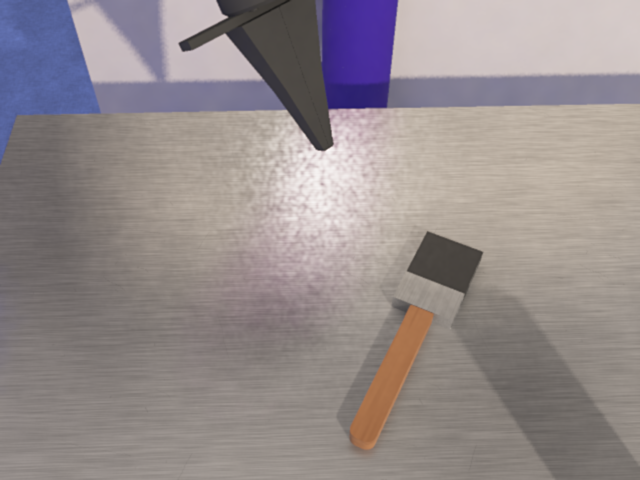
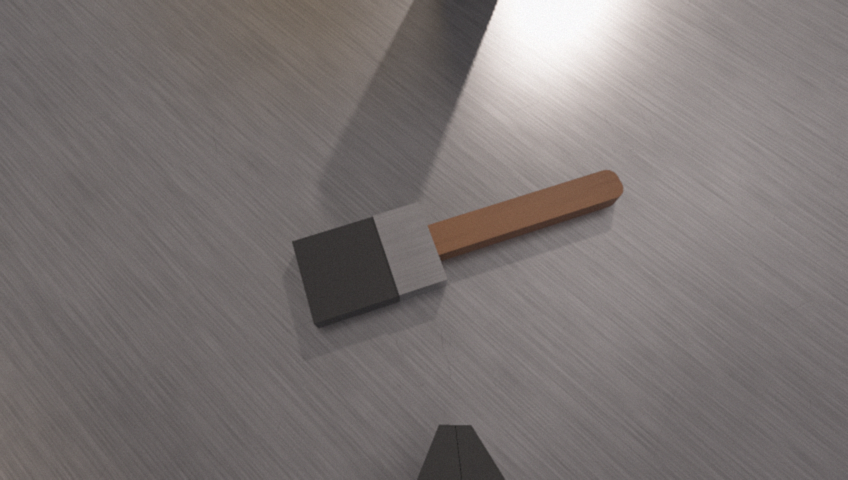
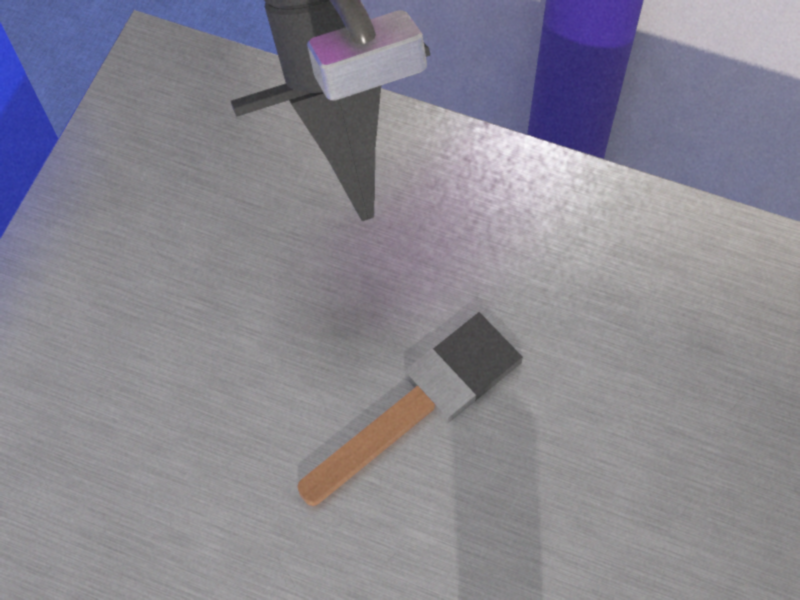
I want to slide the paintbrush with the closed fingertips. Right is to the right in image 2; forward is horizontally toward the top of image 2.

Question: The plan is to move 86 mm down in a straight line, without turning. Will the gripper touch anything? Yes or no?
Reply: No
